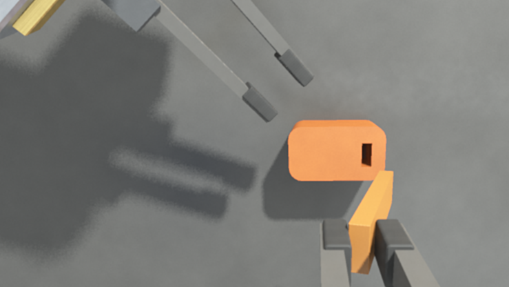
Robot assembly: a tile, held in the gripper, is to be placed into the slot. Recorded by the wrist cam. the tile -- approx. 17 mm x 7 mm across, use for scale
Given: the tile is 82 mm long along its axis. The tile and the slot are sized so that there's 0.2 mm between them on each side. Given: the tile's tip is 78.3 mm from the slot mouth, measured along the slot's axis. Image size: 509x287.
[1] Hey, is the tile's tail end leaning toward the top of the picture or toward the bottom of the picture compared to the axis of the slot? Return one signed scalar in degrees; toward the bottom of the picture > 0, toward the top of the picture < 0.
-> -1

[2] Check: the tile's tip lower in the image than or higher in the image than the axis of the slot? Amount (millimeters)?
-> 1.5 mm lower

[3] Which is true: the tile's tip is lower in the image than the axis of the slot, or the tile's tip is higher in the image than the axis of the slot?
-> Lower

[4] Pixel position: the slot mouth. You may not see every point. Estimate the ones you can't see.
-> (366, 155)

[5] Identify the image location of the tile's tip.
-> (385, 186)

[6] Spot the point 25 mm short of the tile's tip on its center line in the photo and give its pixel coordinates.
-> (379, 200)

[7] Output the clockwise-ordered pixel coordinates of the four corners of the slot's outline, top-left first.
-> (361, 143), (372, 143), (371, 166), (361, 166)

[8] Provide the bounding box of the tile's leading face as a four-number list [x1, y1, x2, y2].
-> [378, 170, 393, 202]

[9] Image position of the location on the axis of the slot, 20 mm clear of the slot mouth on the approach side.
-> (370, 160)

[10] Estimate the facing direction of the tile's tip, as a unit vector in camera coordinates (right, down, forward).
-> [0.28, -0.25, 0.93]

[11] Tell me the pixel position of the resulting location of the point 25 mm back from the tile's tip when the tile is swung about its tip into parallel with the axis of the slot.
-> (395, 201)

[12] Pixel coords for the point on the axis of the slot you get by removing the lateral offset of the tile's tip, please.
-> (385, 184)

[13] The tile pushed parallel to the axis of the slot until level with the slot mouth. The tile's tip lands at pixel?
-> (366, 157)
